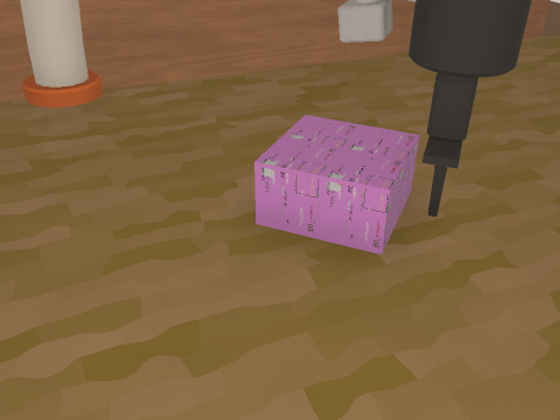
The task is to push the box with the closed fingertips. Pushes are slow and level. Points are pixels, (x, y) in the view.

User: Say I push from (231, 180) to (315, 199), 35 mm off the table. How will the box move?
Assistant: It slides, and turns counterclockwise by about 30° (seen from above).
